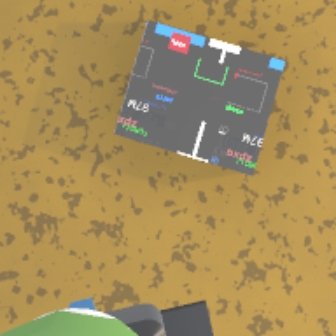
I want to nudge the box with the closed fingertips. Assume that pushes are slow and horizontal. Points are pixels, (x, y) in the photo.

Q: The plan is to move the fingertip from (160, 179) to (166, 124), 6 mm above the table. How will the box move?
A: It slides, and turns clockwise by about 10° (seen from above).
